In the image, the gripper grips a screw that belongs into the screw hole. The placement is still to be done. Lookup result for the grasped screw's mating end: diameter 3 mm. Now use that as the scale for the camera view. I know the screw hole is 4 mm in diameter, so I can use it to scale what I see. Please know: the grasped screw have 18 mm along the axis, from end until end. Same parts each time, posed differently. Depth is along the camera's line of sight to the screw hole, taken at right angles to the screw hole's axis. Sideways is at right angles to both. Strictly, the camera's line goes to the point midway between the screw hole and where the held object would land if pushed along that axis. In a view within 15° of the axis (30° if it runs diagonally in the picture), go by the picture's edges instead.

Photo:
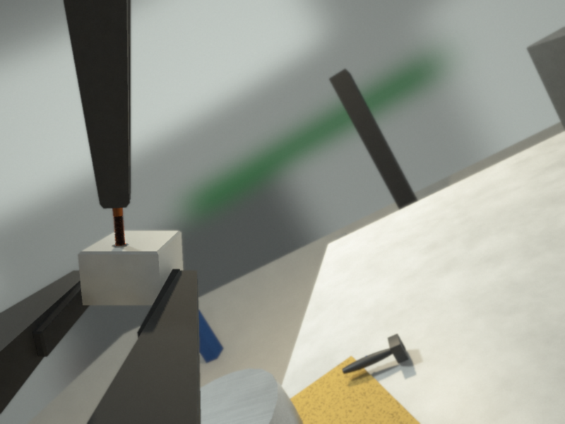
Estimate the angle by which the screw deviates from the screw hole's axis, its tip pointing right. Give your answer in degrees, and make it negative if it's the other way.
0
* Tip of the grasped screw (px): (120, 244)
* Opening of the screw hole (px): (120, 245)
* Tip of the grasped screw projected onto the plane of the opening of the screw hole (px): (120, 245)

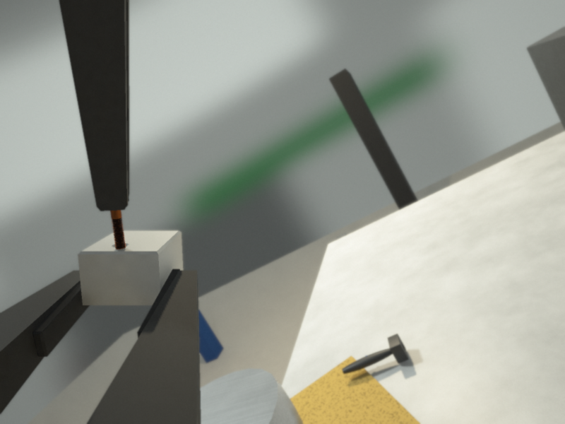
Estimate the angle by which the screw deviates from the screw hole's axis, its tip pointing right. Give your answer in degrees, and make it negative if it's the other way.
3
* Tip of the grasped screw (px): (120, 248)
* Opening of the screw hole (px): (120, 245)
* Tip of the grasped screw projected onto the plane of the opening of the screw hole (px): (120, 248)

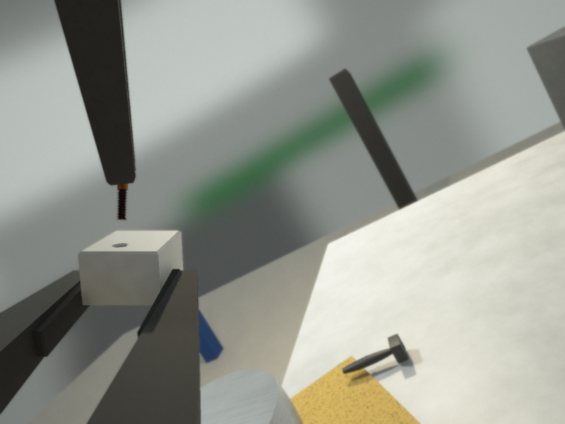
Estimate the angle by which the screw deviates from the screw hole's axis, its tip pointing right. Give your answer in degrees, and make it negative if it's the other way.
-6
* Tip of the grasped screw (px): (121, 219)
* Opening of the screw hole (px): (120, 245)
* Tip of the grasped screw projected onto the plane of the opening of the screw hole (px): (123, 246)

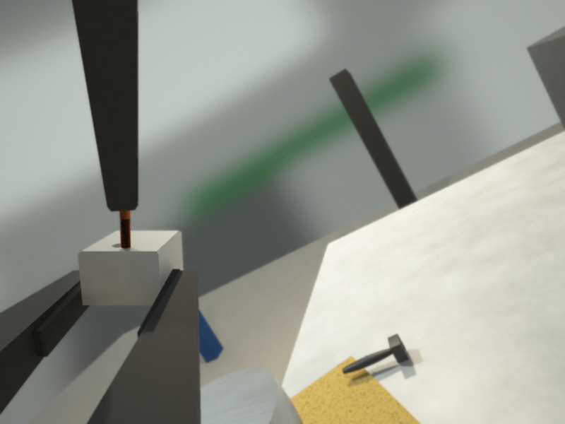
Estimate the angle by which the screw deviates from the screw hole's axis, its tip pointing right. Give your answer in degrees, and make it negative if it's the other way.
-2
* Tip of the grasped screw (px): (125, 246)
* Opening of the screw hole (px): (120, 245)
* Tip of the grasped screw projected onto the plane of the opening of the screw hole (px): (125, 247)

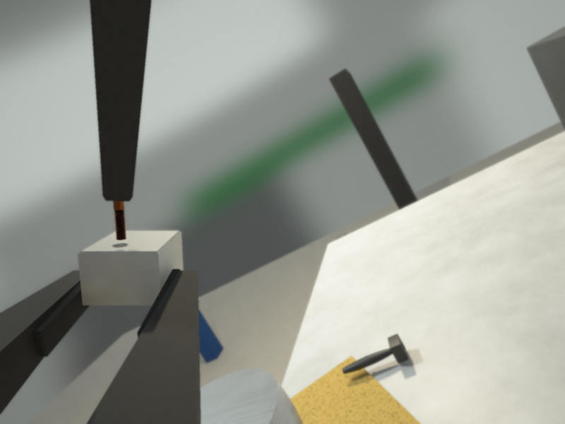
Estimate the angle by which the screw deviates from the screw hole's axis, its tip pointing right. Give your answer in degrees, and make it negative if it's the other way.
0
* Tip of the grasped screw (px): (121, 239)
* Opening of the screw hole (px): (120, 245)
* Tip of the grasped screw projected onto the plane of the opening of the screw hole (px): (121, 246)

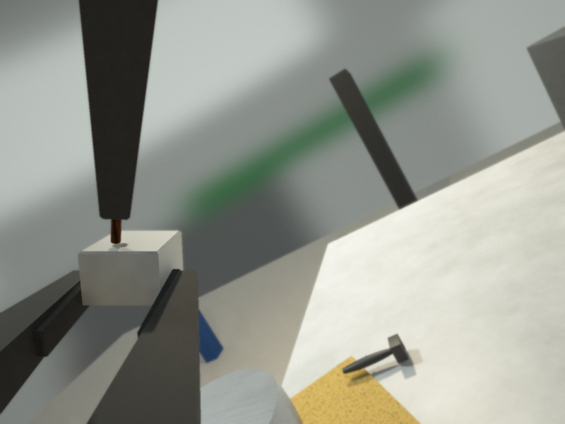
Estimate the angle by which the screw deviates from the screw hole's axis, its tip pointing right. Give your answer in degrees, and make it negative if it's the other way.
-5
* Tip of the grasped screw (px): (115, 241)
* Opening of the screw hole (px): (120, 245)
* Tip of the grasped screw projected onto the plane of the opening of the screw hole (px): (116, 245)

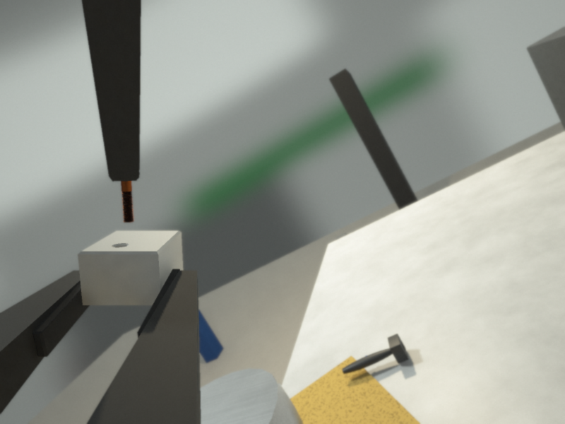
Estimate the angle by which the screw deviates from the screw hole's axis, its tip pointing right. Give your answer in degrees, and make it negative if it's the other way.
-1
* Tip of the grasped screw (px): (128, 221)
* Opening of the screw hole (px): (120, 245)
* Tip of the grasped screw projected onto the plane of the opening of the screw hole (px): (130, 248)

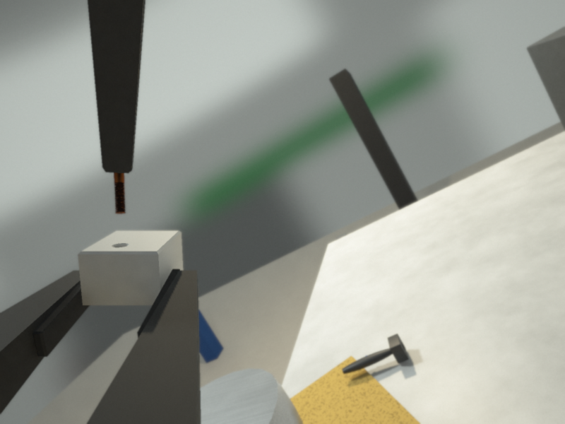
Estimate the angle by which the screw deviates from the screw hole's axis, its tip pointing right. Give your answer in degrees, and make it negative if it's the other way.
-2
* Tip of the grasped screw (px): (120, 213)
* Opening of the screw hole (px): (120, 245)
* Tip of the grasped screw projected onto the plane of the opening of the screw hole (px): (123, 247)
